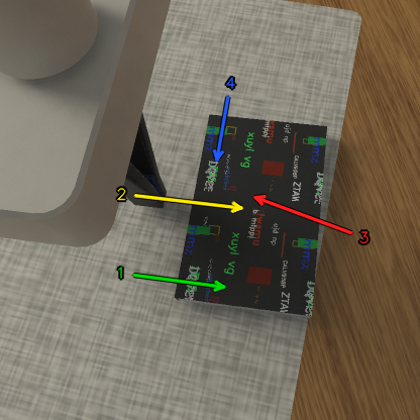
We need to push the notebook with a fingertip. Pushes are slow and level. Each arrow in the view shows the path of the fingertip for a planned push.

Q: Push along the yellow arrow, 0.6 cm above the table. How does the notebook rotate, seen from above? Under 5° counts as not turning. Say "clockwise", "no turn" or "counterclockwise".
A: no turn
